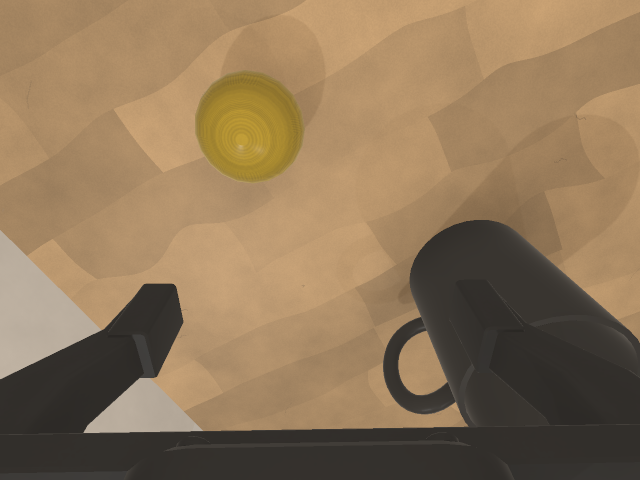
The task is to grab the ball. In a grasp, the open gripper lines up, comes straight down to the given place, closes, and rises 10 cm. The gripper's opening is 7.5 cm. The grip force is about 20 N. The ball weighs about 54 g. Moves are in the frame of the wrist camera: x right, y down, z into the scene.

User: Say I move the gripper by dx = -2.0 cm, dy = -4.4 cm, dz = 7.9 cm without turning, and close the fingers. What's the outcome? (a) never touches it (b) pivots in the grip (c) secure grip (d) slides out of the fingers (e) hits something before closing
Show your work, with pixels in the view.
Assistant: Open fingertips: (199, 185) and (353, 184)
Their height above the table: 5.3 cm
Way in: clear.
Between the pads: nothing. They close 0.3 cm short of it.
Answer: a
